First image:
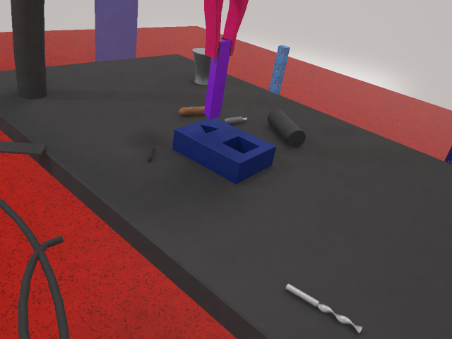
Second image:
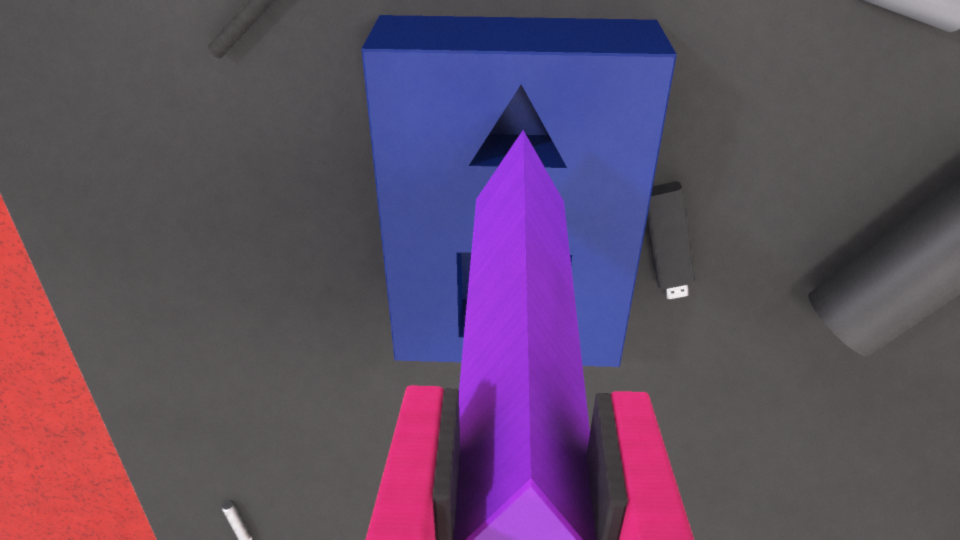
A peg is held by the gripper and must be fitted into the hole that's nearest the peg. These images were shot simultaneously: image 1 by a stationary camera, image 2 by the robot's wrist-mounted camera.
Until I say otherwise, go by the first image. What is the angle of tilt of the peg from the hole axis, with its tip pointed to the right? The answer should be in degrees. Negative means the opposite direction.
0
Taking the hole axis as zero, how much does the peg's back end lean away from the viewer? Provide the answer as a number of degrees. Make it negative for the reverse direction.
0
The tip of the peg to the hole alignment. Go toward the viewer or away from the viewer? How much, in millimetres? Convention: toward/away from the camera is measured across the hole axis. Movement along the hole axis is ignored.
0 mm
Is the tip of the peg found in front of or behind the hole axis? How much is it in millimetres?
0 mm
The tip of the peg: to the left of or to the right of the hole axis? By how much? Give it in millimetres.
right, 1 mm
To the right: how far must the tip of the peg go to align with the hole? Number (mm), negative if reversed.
-1
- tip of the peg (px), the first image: (211, 116)
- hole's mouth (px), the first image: (208, 128)
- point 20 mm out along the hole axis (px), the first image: (210, 115)
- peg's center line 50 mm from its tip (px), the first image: (216, 80)
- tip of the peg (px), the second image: (520, 176)
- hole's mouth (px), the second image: (518, 140)
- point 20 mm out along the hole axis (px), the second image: (519, 175)
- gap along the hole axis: 19 mm
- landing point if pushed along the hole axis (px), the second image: (520, 143)
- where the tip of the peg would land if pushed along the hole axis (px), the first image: (209, 129)
